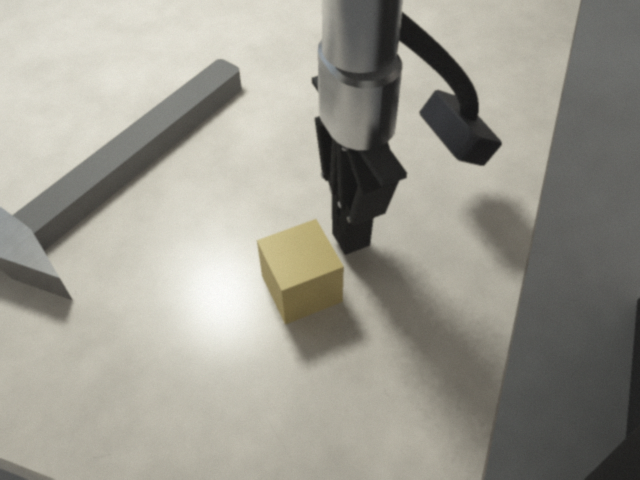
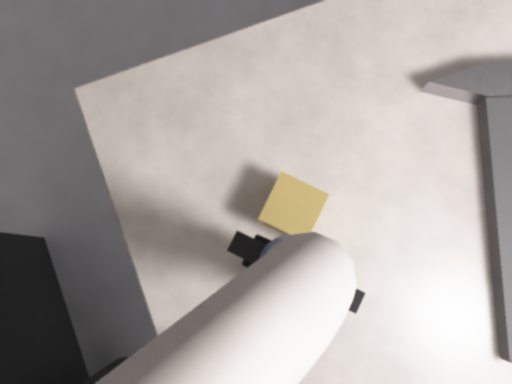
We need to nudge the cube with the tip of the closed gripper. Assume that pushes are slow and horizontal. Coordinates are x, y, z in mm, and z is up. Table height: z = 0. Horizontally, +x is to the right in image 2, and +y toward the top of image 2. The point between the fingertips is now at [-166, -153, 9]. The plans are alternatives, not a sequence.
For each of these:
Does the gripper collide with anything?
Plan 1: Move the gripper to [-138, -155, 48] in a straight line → No.
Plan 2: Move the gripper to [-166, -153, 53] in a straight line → No.
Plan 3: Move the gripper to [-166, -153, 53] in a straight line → No.
